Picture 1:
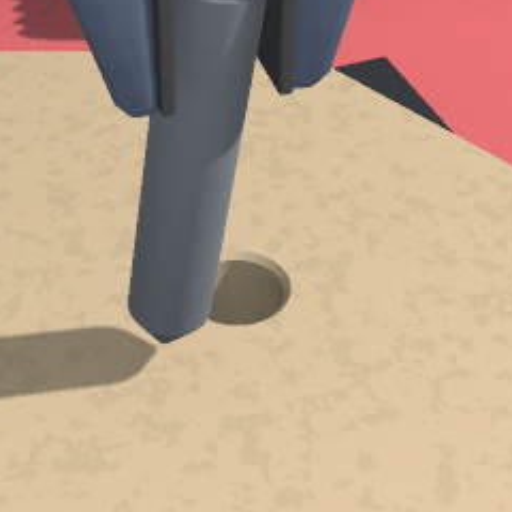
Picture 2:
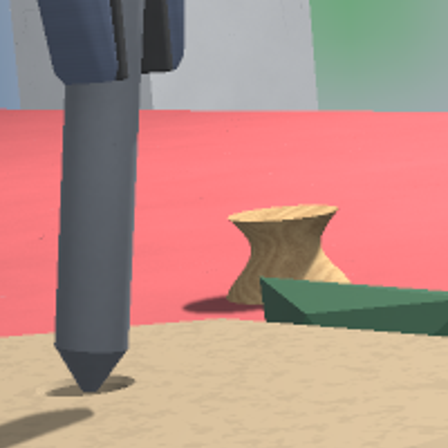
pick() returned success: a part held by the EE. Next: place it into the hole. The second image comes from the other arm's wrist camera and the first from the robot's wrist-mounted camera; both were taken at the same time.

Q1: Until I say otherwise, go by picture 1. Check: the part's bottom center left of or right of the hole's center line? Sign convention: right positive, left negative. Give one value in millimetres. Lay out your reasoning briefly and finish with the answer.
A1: Bottom at [164, 337], hole at [236, 286]
Gap along the axis ≈ 1.4 mm
Pushed straight in, it lands at [164, 348]
Its miss has a component of 72.3 px left
Scale that way ≈ 11.33 px/mm
Offset = 72.3 / 11.33 = 6.4 mm
Final answer: -6.4
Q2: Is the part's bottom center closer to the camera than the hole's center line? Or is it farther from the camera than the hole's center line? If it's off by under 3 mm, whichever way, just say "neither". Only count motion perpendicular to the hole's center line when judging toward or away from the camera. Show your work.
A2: Picture 1: bottom at [164, 337], hole at [236, 286]
Picture 2: bottom at [89, 390], hole at [85, 385]
Let g be the gap along the axis, d the offset away from picture 1's camera, and s the offset to the right in picture 1
s ≈ -6.4 mm
In picture 1 it looks -4.3 mm out along the axis: 0.73 g + 0.68 d + 0.02 s = -4.3
In picture 2 it looks -0.5 mm out along the axis: 0.98 g + 0.14 d + 0.13 s = -0.5
Solving: g = 1.4 mm, d = -7.7 mm
Final answer: Closer
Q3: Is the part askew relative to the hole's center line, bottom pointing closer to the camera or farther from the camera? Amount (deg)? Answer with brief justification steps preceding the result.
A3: If it were straight, the part would be seen about 45° from end-on
It's seen about 41° from end-on
Its rear end leans 45 - 41 = 4° closer to the camera, so its bottom points farther from the camera
Final answer: Farther, 4 deg
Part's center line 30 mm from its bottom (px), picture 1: [205, 60]
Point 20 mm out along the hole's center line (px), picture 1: [238, 107]
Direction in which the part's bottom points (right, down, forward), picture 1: [-0.12, 0.74, 0.66]
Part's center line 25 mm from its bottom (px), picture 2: [101, 122]
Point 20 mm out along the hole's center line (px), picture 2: [65, 183]
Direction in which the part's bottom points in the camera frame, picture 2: [-0.05, 0.99, 0.11]
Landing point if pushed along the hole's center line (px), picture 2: [90, 405]
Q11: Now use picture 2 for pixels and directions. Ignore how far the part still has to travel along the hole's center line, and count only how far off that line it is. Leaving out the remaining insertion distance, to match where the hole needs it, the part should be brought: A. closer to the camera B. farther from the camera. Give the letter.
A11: B
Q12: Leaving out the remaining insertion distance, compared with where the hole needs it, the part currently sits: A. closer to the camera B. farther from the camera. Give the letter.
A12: A
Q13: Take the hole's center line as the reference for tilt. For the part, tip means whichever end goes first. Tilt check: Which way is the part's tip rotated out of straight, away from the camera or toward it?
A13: The tip is rotated 2° toward the camera.
